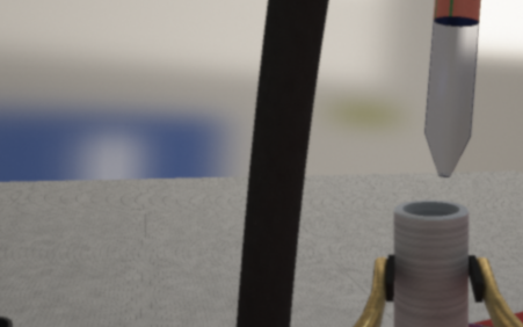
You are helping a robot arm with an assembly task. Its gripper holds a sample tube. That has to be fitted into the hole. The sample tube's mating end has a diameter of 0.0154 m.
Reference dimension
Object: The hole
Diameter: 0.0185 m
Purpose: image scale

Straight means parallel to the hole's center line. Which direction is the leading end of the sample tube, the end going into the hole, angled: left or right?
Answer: left
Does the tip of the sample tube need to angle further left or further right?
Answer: Further right
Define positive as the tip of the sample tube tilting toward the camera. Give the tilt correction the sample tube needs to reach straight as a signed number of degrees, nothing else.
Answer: -4
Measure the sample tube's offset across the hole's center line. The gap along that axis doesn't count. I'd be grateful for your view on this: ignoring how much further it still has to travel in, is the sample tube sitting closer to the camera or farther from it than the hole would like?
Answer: farther
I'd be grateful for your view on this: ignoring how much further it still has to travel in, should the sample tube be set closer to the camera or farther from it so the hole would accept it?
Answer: closer
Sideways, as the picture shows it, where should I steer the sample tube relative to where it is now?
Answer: Further left
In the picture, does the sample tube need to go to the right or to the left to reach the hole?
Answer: It needs to go to the left.
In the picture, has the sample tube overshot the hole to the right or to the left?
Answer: It has overshot to the right.
